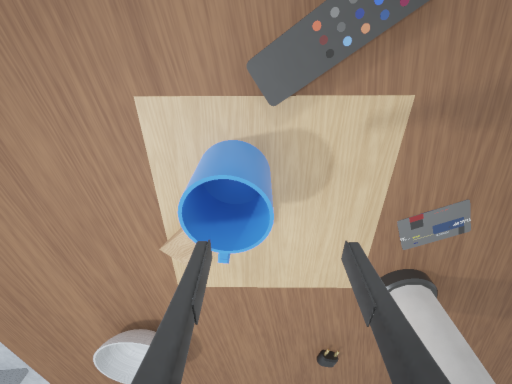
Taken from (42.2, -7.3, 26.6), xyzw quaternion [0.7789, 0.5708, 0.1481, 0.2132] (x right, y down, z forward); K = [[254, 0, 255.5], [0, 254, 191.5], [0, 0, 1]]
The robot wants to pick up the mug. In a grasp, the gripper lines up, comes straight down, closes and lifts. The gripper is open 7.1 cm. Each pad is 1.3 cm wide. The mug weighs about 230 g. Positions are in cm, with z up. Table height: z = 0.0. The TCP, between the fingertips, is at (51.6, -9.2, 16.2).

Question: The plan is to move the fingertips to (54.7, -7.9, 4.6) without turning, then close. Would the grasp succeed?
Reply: Yes

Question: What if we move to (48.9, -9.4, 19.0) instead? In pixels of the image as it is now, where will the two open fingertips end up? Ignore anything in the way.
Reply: (169, 248) and (348, 250)

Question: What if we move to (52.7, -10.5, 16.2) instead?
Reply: (198, 267) and (323, 268)

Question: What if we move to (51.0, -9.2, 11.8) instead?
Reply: (218, 196) and (322, 196)
